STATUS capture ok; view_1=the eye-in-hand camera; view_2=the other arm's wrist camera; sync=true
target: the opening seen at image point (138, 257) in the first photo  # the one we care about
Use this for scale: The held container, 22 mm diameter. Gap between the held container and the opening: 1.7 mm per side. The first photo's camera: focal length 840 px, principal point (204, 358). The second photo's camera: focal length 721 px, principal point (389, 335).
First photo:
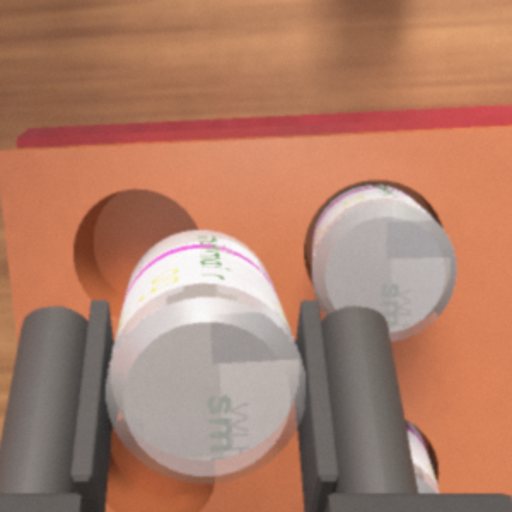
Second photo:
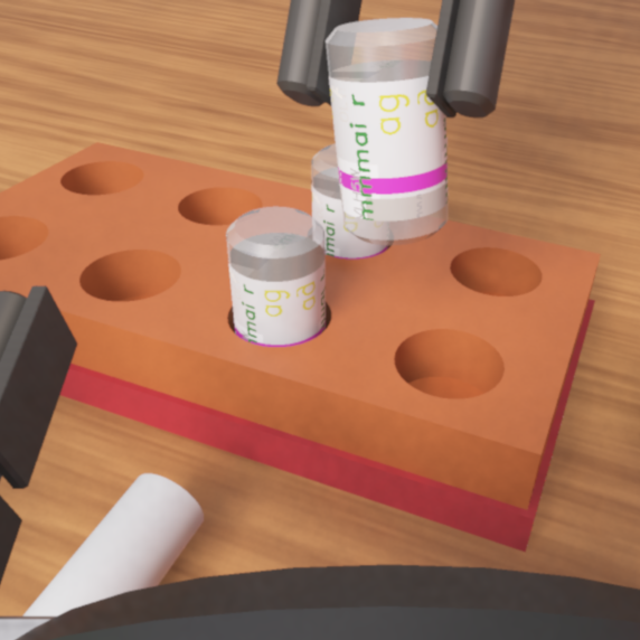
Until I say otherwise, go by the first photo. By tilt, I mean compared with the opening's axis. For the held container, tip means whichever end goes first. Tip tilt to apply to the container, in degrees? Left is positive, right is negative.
-9°
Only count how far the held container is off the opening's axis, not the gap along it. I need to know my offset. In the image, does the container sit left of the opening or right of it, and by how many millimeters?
Right of it, 15.5 mm
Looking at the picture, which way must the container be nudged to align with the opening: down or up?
Up
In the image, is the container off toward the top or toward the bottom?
Bottom
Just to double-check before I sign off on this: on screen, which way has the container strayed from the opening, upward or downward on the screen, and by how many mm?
Downward, 1.3 mm
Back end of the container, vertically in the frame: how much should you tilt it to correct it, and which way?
4°, up
